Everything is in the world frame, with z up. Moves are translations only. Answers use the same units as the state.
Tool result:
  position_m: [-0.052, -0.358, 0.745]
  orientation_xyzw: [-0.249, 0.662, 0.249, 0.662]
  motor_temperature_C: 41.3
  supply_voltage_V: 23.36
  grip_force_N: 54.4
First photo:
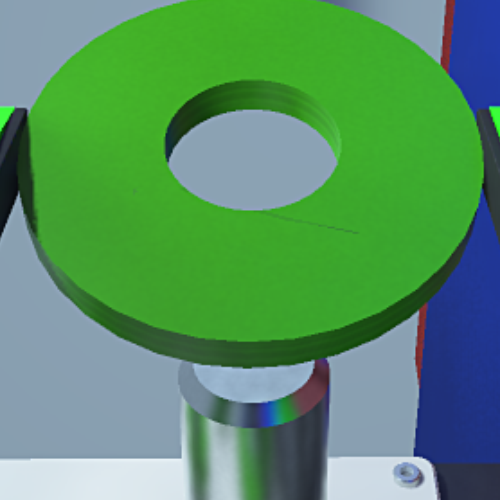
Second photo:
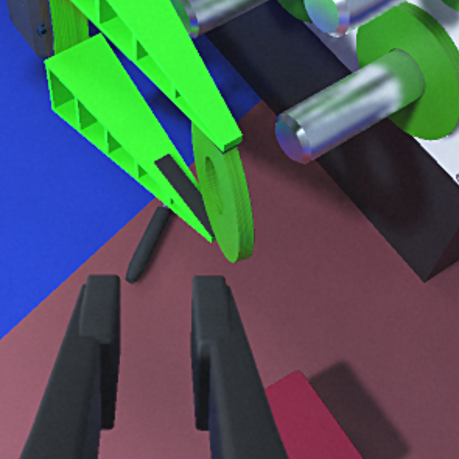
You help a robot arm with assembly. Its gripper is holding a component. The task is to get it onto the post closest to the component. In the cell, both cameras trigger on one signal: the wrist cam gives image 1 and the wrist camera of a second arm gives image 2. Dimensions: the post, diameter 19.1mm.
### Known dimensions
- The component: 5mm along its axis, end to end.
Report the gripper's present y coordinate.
-0.358

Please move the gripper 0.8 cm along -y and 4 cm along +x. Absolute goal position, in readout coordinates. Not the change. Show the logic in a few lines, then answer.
Now at [-0.052, -0.358, 0.745]
Move by [0.040, -0.008, 0.000]
x: -0.052 + 0.040 = -0.012
y: -0.358 - 0.008 = -0.366
z: 0.745 + 0.000 = 0.745
Final answer: [-0.012, -0.366, 0.745]
